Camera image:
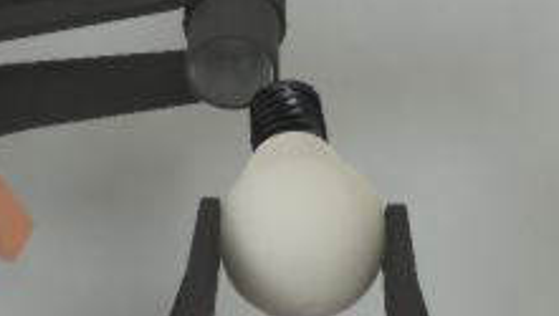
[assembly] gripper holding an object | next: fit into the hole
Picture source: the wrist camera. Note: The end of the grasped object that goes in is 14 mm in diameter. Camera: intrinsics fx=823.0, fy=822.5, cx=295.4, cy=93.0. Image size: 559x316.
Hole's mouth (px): [232, 73]
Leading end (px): [284, 104]
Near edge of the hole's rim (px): [231, 40]
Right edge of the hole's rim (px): [273, 74]
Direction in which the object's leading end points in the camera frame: [-0.10, -0.68, 0.73]
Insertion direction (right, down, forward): [-0.03, -0.64, 0.77]
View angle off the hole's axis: 38°
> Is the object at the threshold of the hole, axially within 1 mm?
Yes
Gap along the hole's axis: 1 mm
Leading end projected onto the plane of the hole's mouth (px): [284, 101]
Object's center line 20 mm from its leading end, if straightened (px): [286, 181]
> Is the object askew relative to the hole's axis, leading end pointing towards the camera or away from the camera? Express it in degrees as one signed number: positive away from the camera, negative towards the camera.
-3
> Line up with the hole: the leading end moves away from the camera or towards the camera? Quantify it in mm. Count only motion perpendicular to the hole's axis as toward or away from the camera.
7 mm towards
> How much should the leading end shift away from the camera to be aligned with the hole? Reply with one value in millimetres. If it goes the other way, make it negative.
-7
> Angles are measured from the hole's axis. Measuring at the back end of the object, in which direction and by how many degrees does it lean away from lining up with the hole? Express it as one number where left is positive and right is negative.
-5°
